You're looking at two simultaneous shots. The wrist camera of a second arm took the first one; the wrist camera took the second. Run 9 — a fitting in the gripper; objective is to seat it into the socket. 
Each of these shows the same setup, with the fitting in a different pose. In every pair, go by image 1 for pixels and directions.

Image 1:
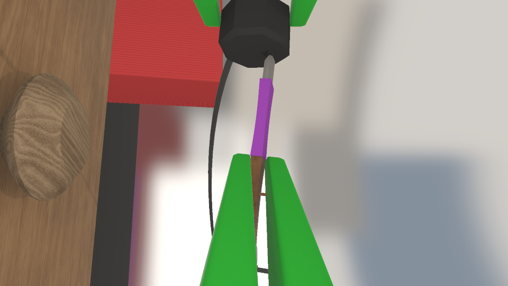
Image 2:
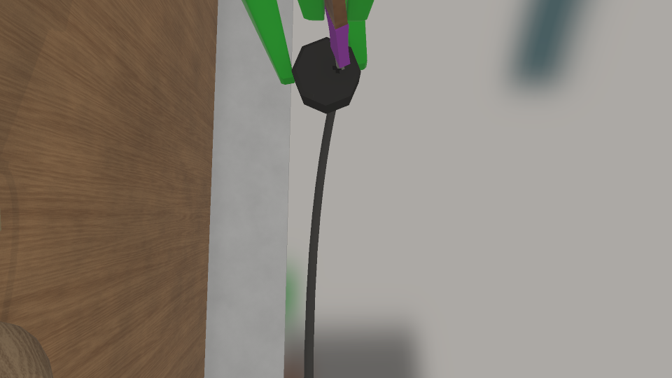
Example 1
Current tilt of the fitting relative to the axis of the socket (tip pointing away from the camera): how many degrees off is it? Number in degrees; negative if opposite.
1
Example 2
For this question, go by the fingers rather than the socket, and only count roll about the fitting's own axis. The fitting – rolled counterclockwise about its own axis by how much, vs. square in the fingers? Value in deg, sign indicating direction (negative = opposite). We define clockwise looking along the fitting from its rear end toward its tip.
24
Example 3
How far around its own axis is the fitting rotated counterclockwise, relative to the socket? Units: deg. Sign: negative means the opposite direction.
24
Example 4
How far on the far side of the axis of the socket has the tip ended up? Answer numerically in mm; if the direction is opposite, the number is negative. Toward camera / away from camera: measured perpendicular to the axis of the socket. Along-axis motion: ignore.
0
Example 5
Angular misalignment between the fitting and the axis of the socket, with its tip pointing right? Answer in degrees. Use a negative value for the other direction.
3
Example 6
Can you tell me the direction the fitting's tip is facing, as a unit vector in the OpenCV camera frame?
[0.12, -0.96, 0.24]
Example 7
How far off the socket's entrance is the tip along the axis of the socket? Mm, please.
1 mm

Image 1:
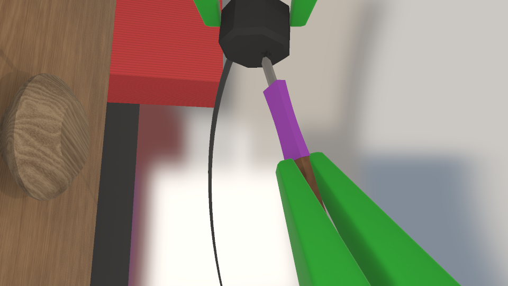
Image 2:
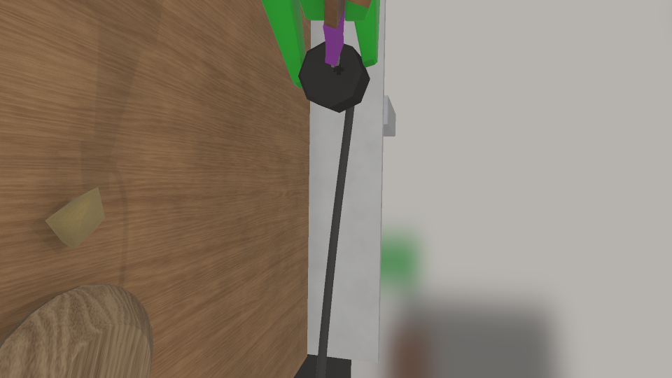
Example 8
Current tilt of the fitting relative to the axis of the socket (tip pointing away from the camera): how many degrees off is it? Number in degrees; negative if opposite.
-1
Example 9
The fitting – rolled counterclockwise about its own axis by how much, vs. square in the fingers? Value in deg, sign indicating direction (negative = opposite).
-19
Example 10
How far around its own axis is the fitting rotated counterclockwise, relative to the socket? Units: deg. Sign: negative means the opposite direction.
-19
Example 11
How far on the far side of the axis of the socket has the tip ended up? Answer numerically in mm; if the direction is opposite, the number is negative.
-2
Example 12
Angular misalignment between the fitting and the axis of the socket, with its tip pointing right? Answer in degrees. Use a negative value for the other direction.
-19
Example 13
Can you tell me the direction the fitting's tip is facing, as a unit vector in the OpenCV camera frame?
[-0.27, -0.94, 0.21]
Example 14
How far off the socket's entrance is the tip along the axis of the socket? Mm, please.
3 mm

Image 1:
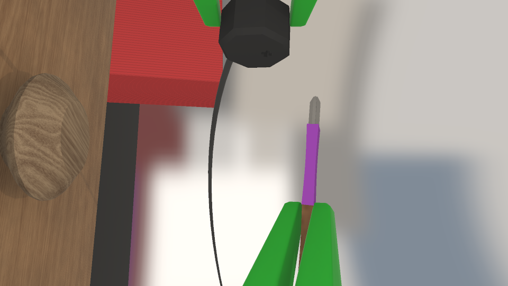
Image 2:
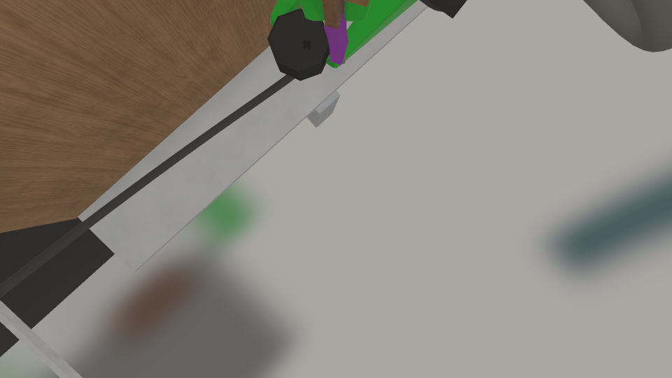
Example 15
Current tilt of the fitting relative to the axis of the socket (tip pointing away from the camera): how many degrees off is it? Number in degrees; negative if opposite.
-3
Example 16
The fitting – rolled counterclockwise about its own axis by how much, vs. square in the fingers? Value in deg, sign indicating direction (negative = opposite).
-17
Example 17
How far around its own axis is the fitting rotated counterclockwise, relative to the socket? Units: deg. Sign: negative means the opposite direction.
30
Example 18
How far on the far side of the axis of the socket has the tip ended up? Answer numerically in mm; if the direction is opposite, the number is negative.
6
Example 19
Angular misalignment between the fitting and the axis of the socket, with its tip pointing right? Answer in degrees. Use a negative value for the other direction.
3
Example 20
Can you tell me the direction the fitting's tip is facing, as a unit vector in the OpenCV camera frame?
[0.10, -0.98, 0.18]
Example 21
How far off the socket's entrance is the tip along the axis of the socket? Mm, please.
16 mm

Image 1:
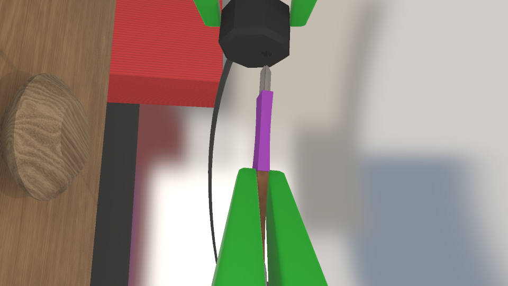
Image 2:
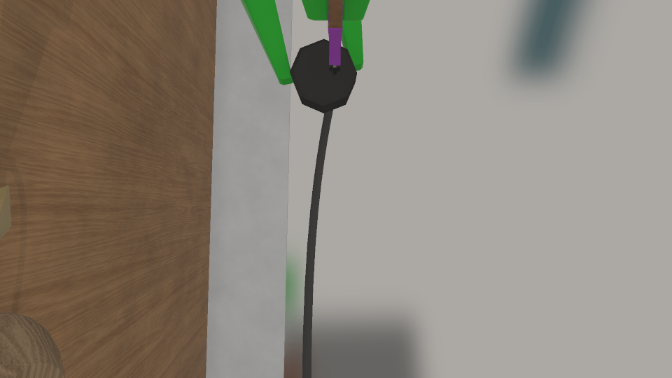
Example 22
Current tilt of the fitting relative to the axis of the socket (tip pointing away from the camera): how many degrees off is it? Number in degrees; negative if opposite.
0
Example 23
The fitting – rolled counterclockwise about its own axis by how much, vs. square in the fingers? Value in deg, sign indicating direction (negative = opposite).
0
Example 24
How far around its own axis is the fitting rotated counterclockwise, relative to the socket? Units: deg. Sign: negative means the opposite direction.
0
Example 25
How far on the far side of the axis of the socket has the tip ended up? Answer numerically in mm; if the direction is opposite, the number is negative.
0
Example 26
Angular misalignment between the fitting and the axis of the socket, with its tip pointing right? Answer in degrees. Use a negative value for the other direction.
0
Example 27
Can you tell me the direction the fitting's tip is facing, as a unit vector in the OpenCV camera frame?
[0.06, -0.97, 0.23]
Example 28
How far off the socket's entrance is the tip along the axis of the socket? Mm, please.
6 mm

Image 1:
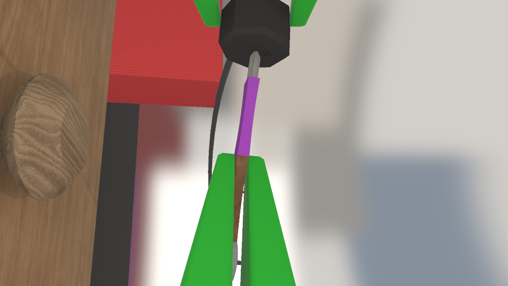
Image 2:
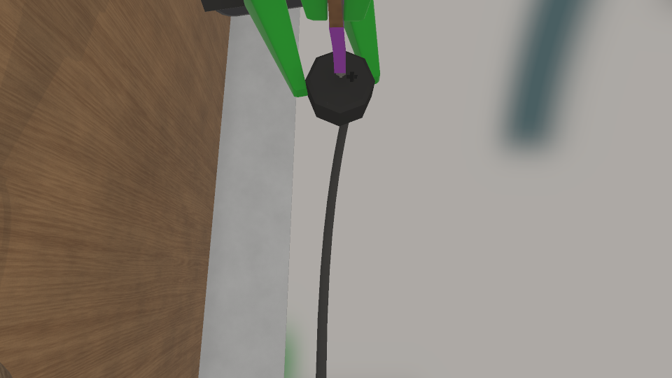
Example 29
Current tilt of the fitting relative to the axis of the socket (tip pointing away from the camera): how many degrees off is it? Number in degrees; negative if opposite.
-4
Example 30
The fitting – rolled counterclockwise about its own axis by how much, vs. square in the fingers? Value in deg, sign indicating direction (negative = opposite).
0
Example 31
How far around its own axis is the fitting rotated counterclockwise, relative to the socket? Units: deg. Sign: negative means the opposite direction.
0
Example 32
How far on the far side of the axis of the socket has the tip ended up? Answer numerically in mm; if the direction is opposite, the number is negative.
-1
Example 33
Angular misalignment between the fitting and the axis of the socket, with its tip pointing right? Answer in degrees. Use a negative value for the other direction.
4
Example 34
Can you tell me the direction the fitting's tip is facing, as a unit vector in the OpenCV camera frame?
[0.13, -0.98, 0.17]
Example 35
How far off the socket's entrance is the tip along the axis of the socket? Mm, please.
0 mm
